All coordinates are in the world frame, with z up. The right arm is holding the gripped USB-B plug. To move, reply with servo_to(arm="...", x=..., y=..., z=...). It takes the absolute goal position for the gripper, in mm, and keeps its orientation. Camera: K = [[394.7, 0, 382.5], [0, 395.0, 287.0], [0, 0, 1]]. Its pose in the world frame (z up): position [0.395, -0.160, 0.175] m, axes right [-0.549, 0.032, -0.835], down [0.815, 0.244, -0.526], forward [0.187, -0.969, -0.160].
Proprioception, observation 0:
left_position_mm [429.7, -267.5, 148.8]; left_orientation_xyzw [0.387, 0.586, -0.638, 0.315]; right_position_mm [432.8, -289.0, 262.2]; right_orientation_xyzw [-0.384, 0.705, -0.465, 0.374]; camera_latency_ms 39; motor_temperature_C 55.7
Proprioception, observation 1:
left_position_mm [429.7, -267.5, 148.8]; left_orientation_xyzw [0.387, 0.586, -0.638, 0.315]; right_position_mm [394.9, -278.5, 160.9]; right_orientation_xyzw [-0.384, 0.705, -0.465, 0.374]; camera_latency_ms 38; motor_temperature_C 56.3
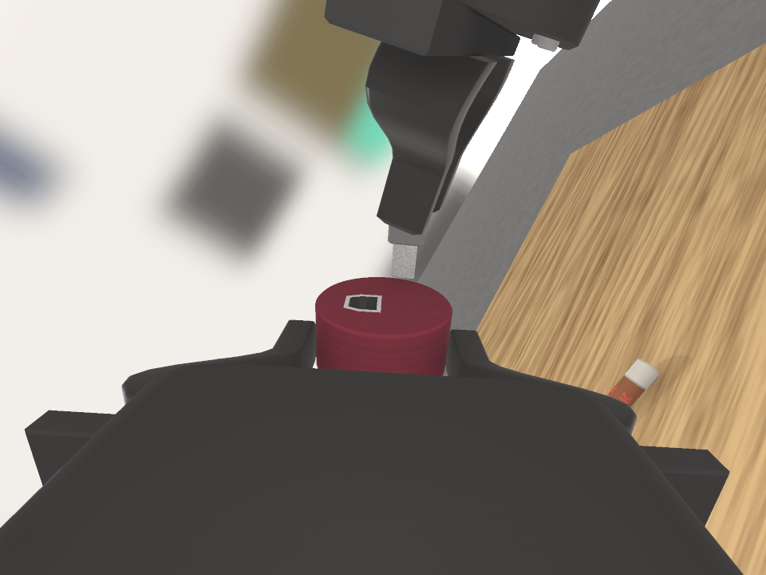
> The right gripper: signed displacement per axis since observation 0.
[-37.9, 10.5, -101.3]
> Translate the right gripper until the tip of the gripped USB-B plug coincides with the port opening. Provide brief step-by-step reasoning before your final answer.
Now at [394.9, -278.5, 160.9]
Move by [10.6, 19.4, 8.1]
x: 394.9 + 10.6 = 405.5
y: -278.5 + 19.4 = -259.1
z: 160.9 + 8.1 = 169.0
Answer: servo_to(arm="right", x=405.5, y=-259.1, z=169.0)
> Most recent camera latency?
38 ms
